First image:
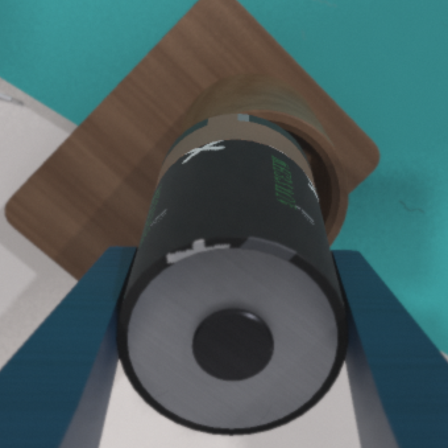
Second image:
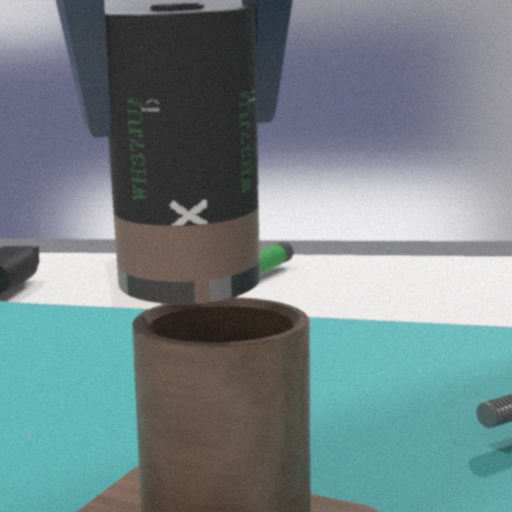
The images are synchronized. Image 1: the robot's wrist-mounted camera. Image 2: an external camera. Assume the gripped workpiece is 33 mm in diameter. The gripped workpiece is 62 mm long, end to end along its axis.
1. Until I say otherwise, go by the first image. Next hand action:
Tilt the gripped workpiece's tail end 2° right and 4° closer to the camera, pivoting on its tip. Shift the gripped workpiece 4.9 mm right and 5.9 mm farther from the camera. Then push it straight in.
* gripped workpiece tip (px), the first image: (236, 187)
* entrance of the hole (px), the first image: (260, 199)
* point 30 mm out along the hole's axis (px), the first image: (268, 247)
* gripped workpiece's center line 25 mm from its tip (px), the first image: (235, 236)
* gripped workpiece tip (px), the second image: (189, 281)
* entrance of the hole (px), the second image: (220, 318)
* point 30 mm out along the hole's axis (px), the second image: (216, 189)
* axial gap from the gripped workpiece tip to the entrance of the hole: 8.1 mm
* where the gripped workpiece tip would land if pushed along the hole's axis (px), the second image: (190, 315)
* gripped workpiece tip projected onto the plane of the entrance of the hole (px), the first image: (235, 177)
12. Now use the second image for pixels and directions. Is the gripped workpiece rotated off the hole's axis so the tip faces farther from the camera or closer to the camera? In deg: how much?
4° farther
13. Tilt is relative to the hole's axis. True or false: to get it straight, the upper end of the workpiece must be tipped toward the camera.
False
